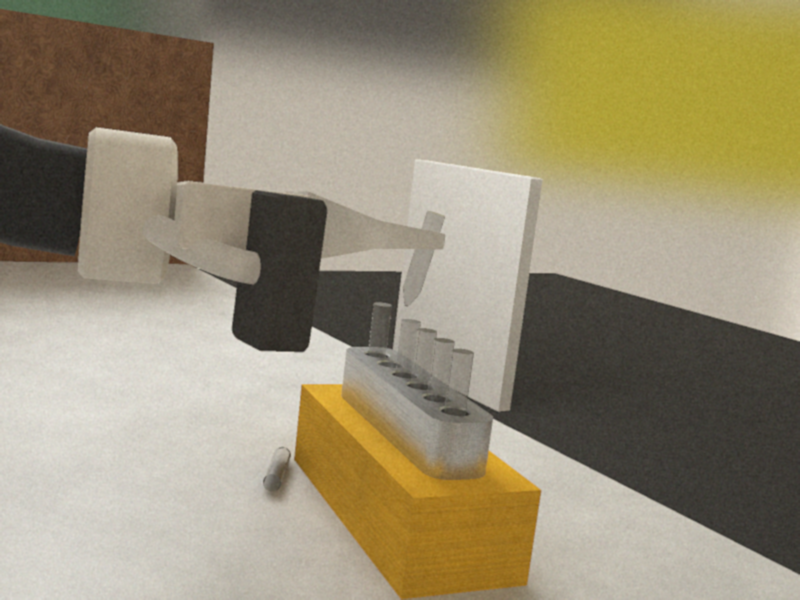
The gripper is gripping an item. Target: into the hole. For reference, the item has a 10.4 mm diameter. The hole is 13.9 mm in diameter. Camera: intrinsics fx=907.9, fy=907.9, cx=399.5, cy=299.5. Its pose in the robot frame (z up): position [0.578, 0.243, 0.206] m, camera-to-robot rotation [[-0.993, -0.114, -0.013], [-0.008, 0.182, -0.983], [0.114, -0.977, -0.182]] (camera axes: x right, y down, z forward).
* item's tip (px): [406, 305]
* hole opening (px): [390, 363]
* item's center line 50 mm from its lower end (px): [434, 220]
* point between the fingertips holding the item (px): [437, 240]
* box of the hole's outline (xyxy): [378, 360, 402, 367]
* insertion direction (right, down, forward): [-0.11, 0.98, 0.18]
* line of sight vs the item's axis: 79°
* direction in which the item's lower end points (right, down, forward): [-0.30, 0.94, 0.19]
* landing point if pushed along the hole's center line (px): [399, 364]
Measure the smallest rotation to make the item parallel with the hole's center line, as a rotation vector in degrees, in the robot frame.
[1, 11, 0]
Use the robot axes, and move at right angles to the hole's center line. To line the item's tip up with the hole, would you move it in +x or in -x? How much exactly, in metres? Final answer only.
+x, 0.0052 m
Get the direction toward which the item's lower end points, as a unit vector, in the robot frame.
[0.19, -0.01, -0.98]
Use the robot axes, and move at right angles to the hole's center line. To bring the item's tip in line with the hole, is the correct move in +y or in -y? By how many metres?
Unclear from this view: probably between 0.0070 m -y and 0.0030 m +y. A closer look or another angle would help.
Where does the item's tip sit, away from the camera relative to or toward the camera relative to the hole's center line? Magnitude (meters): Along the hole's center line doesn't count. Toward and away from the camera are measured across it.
Can't tell exactly from this view: somewhere between 0.0040 m toward and 0.0060 m away. I'd look again from closer, or from another side.
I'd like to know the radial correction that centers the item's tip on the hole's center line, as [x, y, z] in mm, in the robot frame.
[5.2, 1.0, 0.0]
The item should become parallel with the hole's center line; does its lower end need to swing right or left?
right
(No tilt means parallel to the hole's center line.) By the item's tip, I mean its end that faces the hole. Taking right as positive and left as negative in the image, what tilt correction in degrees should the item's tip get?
11°
